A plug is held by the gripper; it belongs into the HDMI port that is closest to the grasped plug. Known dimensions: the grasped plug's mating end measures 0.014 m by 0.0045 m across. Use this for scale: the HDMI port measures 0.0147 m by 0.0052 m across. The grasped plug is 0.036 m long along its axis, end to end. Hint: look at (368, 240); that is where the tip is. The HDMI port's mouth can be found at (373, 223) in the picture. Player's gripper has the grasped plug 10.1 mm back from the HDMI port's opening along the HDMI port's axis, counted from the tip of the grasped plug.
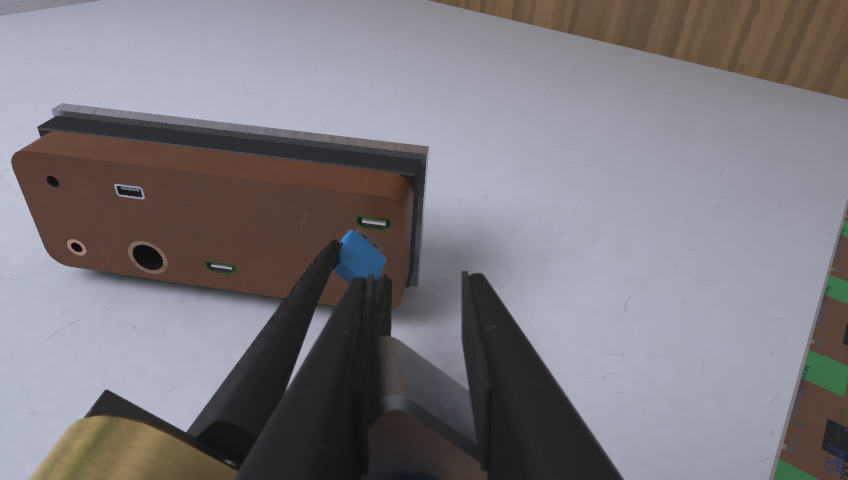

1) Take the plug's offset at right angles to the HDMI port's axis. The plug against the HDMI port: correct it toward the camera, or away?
toward the camera

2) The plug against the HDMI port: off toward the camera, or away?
away

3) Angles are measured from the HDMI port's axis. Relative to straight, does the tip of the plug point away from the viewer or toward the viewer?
away

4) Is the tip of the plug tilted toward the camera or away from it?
away

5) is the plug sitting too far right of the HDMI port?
yes

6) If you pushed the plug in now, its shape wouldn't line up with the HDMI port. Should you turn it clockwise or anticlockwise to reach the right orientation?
Turn it anticlockwise.

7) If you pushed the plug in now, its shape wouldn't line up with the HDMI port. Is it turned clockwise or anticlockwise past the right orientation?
It's turned clockwise past it.

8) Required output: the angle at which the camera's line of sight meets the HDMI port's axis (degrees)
36 degrees

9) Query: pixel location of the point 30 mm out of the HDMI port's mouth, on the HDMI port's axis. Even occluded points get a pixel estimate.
(358, 262)

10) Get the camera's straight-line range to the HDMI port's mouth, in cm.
26.1 cm

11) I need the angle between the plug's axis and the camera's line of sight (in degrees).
27 degrees

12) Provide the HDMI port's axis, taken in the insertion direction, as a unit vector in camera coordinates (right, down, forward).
[0.15, -0.57, 0.81]

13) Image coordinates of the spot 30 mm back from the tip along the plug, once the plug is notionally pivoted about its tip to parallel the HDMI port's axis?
(352, 282)

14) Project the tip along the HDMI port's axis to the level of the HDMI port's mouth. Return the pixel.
(373, 228)
